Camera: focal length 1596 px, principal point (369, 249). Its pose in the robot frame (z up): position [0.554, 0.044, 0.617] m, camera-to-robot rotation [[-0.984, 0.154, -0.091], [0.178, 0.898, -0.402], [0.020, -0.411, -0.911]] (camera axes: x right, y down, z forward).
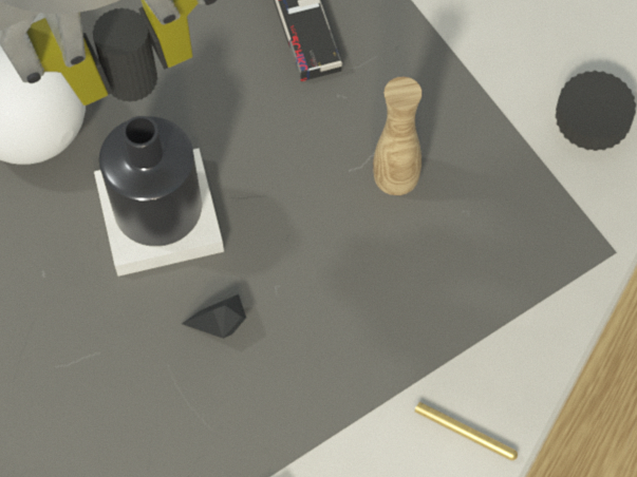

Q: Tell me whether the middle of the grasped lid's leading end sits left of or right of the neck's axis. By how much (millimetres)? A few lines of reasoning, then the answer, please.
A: Lower end at (131, 78), neck at (140, 131)
Gap along the axis ≈ 41.6 mm
Pushed straight on, it lands at (143, 134)
Its miss has a component of 2.9 px right
Scale that way ≈ 2.63 px/mm
Offset = 2.9 / 2.63 = 1.1 mm
=> Right, 1.1 mm
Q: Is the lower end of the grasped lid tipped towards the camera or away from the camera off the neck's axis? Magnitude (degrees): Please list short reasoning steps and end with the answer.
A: Lower end at (131, 78)
30 mm back along its center line: (121, 34)
If it were straight, that would be at (121, 34)
The difference has a component of 0.0 px towards the camera
At about 2.49 px/mm, that's 0.0 / 2.49 = 0.0 mm
Its upper end leans asin(0.0 / 30) = 0° that way
=> 0 degrees
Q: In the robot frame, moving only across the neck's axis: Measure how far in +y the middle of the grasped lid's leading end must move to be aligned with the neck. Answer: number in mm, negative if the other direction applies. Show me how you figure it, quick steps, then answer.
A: Move right ≈ -1.1 mm, along [-1.00, -0.08, 0.00]
Move away from the camera ≈ 1.6 mm, along [0.08, -1.00, 0.00]
y: -1.1 × -0.08 + 1.6 × -1.0 = -1.5 mm
=> -1.5
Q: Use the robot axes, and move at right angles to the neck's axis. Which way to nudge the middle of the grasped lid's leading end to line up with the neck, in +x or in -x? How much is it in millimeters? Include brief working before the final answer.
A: Move right ≈ -1.1 mm, along [-1.00, -0.08, 0.00]
Move away from the camera ≈ 1.6 mm, along [0.08, -1.00, 0.00]
x: -1.1 × -1.0 + 1.6 × 0.08 = 1.2 mm
=> +x, 1.2 mm
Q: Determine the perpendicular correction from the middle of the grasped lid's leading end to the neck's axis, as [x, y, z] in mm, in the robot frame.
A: [1.2, -1.5, 0.0]
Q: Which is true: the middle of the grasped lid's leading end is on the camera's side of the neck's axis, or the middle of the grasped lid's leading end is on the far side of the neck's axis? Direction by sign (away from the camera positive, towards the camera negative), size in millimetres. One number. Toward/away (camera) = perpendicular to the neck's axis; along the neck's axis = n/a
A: -1.6
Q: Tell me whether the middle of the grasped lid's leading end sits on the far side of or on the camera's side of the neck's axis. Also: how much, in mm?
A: Camera's side, 1.6 mm
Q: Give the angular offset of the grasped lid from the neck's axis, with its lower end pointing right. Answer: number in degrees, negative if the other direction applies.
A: 0
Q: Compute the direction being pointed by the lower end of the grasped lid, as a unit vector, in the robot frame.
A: [0.00, 0.00, -1.00]
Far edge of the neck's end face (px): (136, 115)
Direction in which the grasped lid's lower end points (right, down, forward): [-0.02, 0.41, 0.91]
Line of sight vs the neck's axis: 29 degrees
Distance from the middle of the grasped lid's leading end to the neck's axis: 1.9 mm
